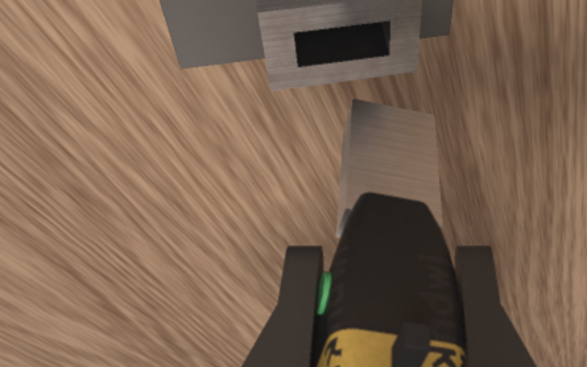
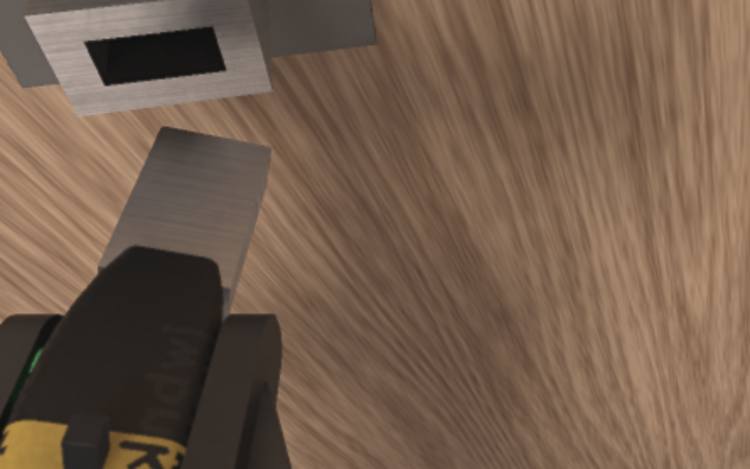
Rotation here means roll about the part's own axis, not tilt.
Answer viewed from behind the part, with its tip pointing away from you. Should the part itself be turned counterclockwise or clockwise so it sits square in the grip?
Counterclockwise
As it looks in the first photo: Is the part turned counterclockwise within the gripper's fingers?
No
